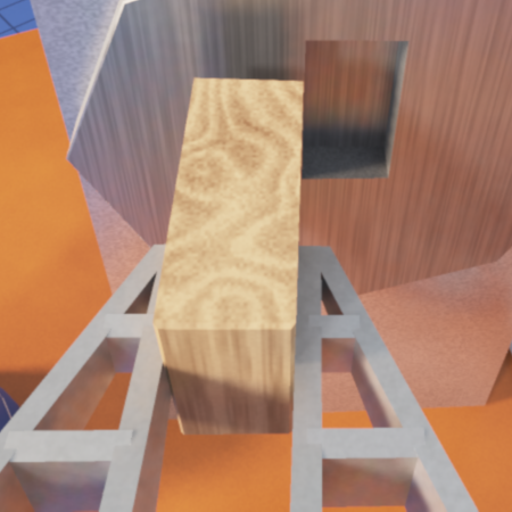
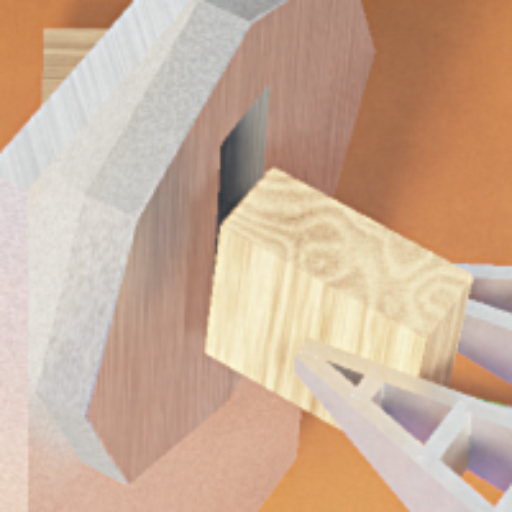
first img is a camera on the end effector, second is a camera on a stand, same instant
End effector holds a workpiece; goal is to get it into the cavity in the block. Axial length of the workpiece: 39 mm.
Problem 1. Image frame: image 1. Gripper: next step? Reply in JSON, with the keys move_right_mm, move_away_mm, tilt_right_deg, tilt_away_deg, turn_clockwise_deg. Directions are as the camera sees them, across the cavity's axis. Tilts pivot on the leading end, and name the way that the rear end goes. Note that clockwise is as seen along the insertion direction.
{"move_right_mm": 16.8, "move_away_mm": 1.8, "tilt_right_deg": 2, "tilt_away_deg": -3, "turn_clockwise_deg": 0}
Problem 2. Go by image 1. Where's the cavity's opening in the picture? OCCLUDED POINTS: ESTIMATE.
[350, 115]
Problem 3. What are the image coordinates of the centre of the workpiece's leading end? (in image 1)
[252, 149]
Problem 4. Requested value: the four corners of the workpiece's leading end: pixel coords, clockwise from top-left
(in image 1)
[198, 78], [299, 81], [296, 207], [212, 205]
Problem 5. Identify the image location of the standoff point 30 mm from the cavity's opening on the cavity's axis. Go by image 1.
[363, 261]
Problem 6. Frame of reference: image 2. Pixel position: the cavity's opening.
[241, 181]
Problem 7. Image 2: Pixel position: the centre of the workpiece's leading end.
[236, 259]
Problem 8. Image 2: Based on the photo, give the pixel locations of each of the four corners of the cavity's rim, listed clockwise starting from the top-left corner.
[270, 83], [260, 216], [213, 277], [220, 143]
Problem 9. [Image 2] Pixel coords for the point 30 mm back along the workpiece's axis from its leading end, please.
[388, 344]
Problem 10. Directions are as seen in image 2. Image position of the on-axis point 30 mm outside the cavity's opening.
[393, 252]
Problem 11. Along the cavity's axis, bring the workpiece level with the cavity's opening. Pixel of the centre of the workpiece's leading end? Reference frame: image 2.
[192, 238]
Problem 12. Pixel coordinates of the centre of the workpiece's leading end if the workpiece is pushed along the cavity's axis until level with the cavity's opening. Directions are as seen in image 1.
[254, 110]
